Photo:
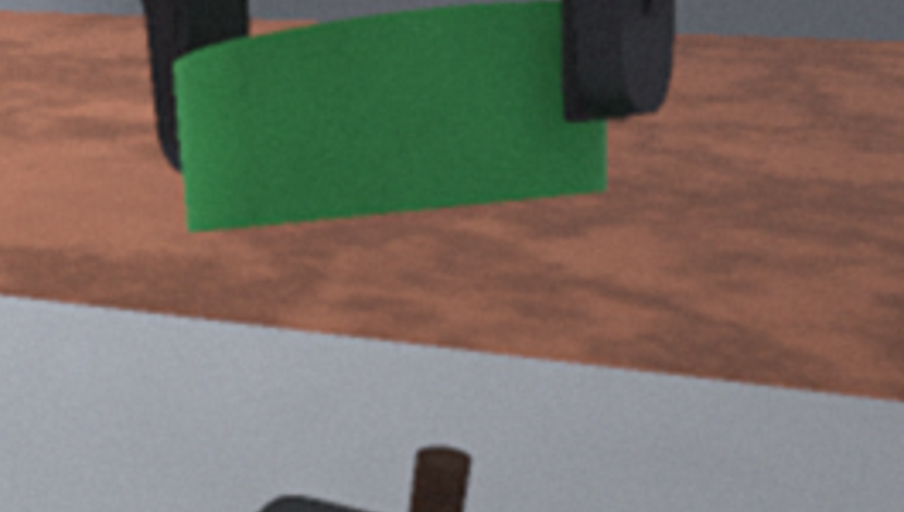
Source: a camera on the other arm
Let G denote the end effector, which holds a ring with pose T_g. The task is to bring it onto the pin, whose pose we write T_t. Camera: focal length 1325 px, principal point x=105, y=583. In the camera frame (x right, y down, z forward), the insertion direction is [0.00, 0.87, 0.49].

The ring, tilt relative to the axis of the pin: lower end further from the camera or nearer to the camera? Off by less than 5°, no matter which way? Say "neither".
Nearer
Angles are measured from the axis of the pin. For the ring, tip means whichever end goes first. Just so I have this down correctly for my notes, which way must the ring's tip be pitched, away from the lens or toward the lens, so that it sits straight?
Away
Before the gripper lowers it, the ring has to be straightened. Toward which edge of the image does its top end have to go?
Right
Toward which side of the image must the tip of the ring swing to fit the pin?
Left
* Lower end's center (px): x=389, y=213
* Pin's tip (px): x=443, y=456
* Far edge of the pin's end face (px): x=444, y=445
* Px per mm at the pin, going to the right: 9.3
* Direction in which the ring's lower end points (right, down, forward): [0.10, 0.96, 0.25]
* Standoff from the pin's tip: 27 mm
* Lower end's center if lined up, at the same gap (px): x=477, y=215
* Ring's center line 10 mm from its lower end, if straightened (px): x=400, y=110
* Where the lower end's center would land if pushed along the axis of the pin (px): x=363, y=454
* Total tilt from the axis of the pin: 16.1°
